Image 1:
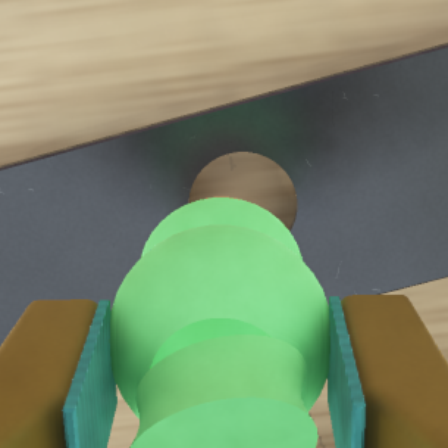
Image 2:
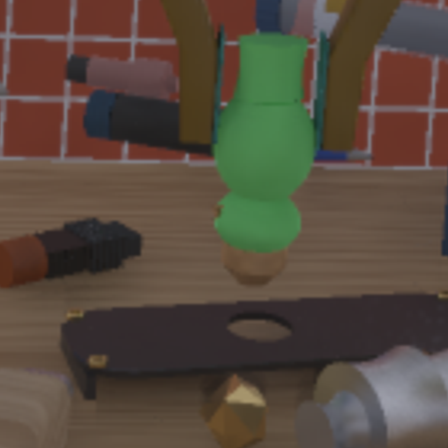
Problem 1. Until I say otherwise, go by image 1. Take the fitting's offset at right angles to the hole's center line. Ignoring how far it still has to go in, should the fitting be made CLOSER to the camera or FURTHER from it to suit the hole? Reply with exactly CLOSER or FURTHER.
CLOSER
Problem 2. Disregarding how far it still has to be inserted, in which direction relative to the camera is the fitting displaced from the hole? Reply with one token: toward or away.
away
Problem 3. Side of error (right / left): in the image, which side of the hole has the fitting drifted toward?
Left
